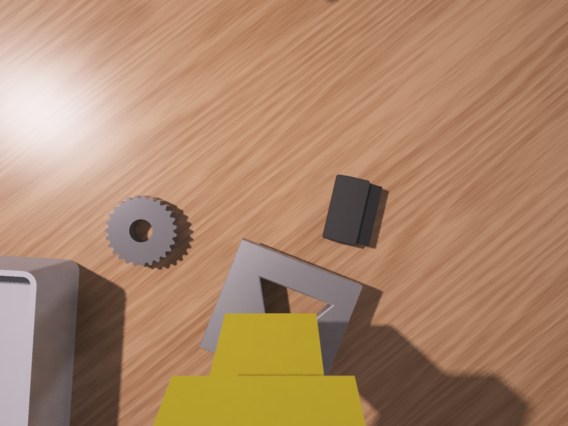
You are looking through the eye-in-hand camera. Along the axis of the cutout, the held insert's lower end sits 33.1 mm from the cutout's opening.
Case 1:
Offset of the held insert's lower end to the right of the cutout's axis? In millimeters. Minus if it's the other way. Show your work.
Tip at (271, 334), cutout at (287, 312)
Gap along the axis ≈ 33.1 mm
Pushed straight in, it lands at (271, 312)
Its miss has a component of 16.0 px to the left
Scale that way ≈ 2.04 px/mm
Offset = 16.0 / 2.04 = 7.8 mm
Final answer: -7.8
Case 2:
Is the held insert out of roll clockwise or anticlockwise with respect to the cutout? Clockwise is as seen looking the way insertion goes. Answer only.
Anticlockwise
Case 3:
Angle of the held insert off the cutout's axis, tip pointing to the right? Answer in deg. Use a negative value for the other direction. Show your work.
Tip at (271, 334)
30 mm back along its center line: (268, 388)
If it were straight, that would be at (270, 362)
The difference has a component of 2.4 px to the left
At about 2.98 px/mm, that's 2.4 / 2.98 = 0.8 mm
Its rear end leans asin(0.8 / 30) = 2° that way, so its tip points to the right
Final answer: 2
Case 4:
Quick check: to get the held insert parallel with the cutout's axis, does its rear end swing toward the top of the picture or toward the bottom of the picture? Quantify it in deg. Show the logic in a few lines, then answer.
Tip at (271, 334)
30 mm back along its center line: (268, 388)
If it were straight, that would be at (270, 362)
The difference has a component of 27.8 px toward the bottom of the picture
At about 2.96 px/mm, that's 27.8 / 2.96 = 9.4 mm
Its rear end leans asin(9.4 / 30) = 18° that way, so its tip points toward the top of the picture
Final answer: 18° up
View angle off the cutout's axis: 15°
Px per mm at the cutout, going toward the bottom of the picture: 2.0
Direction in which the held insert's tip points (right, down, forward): [0.00, -0.32, 0.95]
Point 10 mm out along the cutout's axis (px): (288, 318)
